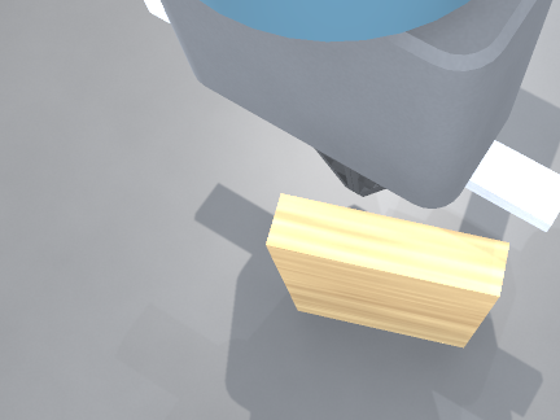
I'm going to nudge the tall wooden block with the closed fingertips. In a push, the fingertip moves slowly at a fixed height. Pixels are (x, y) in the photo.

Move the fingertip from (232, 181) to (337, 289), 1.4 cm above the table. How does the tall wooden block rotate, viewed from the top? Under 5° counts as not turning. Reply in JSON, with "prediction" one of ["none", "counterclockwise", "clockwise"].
{"prediction": "counterclockwise"}
